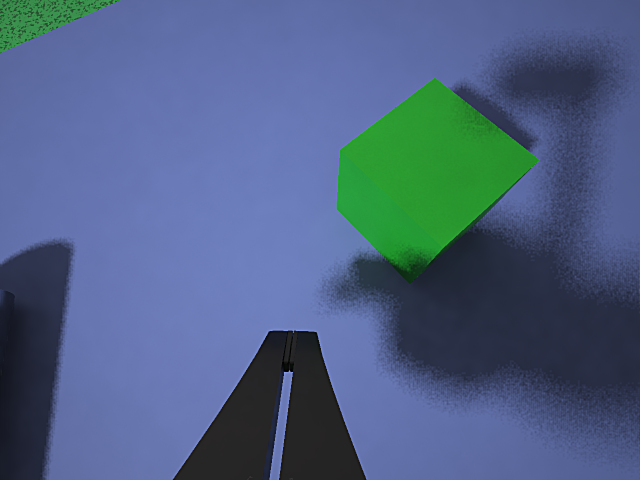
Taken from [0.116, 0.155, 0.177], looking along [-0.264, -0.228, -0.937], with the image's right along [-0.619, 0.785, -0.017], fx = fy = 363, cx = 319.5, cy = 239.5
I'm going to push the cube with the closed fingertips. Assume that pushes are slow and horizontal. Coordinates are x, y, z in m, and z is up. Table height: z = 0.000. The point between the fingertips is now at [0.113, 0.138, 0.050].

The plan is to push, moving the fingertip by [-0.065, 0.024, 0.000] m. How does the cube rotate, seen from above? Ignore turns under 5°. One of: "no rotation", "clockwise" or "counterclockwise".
counterclockwise

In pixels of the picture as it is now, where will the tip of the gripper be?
[455, 235]

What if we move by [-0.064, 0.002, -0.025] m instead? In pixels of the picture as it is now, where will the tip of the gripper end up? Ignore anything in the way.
[392, 228]

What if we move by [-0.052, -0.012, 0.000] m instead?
[354, 206]

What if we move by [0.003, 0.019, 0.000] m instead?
[333, 378]

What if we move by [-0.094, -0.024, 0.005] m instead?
[393, 113]

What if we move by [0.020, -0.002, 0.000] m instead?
[247, 380]

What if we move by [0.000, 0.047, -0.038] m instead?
[389, 417]

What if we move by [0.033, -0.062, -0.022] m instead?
[130, 310]
